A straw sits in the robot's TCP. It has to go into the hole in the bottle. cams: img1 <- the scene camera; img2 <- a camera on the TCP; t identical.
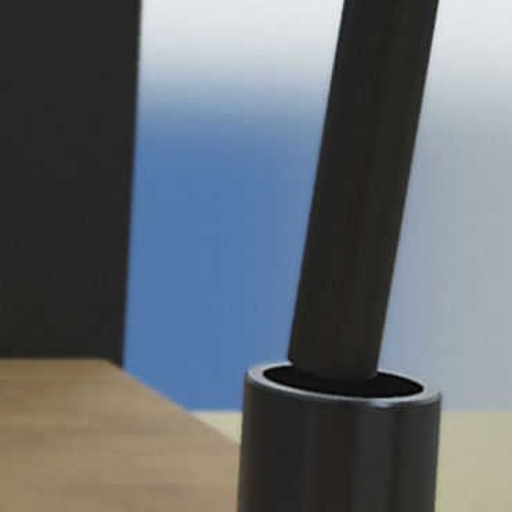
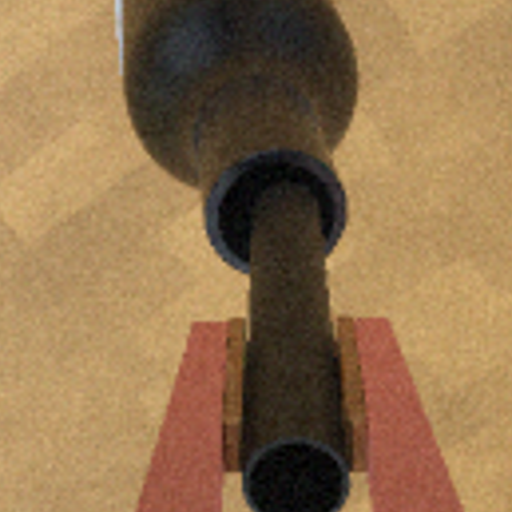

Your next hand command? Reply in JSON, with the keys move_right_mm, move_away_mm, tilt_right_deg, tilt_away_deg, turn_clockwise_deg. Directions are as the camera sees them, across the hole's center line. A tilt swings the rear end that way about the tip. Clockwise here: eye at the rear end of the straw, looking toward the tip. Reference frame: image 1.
{"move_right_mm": 1.3, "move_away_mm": 1.0, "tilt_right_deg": -5, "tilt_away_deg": 7, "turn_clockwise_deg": 0}

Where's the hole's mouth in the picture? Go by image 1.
x=342, y=380

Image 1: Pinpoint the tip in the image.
x=331, y=364

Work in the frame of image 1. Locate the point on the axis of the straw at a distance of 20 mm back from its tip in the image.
x=360, y=188

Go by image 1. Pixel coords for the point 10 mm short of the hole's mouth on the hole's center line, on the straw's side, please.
x=347, y=290

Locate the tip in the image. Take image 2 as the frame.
x=285, y=215

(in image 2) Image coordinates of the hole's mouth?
x=276, y=217

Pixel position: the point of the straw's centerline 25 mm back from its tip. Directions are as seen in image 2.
x=288, y=281

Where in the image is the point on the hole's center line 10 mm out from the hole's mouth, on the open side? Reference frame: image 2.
x=284, y=248

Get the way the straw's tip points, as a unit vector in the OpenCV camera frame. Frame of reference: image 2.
[0.01, -0.41, 0.91]

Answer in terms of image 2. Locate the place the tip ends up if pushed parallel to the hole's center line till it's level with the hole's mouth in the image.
x=284, y=209

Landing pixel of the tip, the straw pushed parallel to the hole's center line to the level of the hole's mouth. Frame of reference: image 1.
x=330, y=381
